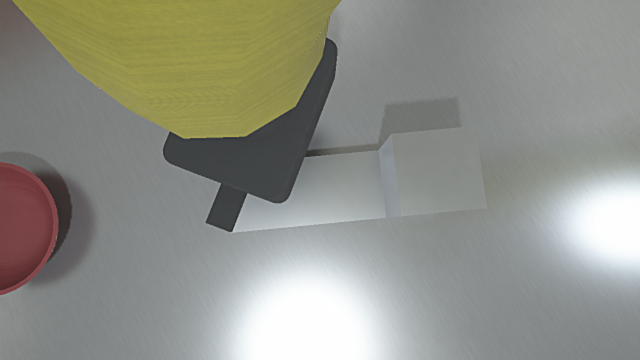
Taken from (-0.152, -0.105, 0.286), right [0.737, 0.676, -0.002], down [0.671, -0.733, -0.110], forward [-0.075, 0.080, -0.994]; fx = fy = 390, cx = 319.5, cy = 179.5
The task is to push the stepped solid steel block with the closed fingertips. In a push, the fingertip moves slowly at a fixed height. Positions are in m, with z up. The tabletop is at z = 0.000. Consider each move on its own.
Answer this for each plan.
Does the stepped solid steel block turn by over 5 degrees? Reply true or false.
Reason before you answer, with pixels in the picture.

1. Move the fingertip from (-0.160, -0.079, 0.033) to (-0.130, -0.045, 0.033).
Center of mass: (381, 182)
Path: (338, 185) to (407, 178)
The line of the push goes through the center of mass.
That leaves almost no lever to turn it.
Answer: false

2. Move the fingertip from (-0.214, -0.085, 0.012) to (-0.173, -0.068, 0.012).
Center of mass: (381, 182)
Path: (275, 143) to (333, 164)
Looking along the push, its line passes 0.002 m left of the center of mass.
The fingertip meets that side 64° from head-on, so it slides along it, and the force ends up right of the center of mass.
That turns it counterclockwise.
Answer: true

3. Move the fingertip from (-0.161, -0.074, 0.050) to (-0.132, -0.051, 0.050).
Center of mass: (381, 182)
Path: (343, 176) to (405, 179)
The line of the push goes through the center of mass.
That leaves almost no lever to turn it.
Answer: false
